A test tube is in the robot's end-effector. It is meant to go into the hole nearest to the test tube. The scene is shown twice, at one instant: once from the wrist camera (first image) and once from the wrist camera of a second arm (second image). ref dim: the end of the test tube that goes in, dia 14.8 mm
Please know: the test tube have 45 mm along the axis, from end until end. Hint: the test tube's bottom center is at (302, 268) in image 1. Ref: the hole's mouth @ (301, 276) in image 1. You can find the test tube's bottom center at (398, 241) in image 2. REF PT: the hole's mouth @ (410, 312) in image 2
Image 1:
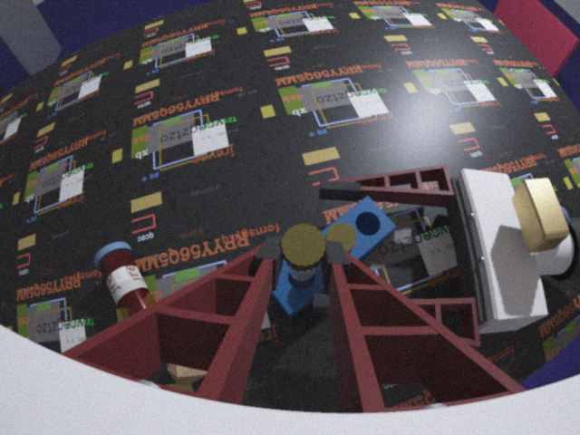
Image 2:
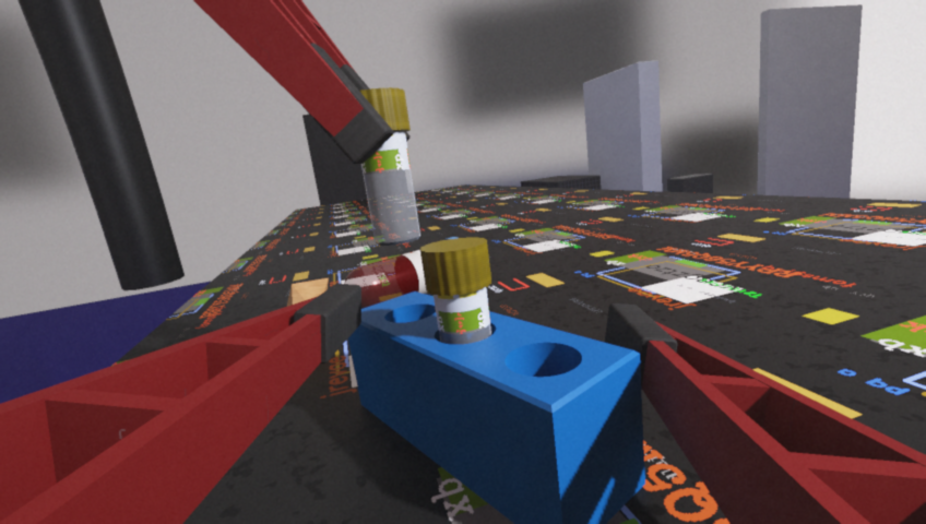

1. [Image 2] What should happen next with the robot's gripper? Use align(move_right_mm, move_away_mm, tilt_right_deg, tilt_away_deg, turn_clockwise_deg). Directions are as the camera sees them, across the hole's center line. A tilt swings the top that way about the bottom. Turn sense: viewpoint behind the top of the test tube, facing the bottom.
align(0.3, -0.2, 0, 0, 0)

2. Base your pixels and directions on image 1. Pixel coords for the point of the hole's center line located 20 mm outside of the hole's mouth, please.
(302, 269)

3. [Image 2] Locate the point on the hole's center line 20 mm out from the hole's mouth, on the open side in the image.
(401, 255)

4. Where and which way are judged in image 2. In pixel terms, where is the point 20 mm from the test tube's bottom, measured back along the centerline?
(388, 179)

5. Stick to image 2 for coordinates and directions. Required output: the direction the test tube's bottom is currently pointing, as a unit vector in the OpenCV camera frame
[0.13, 0.97, 0.22]

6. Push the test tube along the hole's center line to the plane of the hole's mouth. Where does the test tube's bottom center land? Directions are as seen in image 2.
(410, 312)

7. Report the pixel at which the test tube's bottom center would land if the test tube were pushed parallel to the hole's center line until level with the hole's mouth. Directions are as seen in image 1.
(301, 276)

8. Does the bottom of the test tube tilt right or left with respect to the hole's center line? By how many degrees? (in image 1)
0°
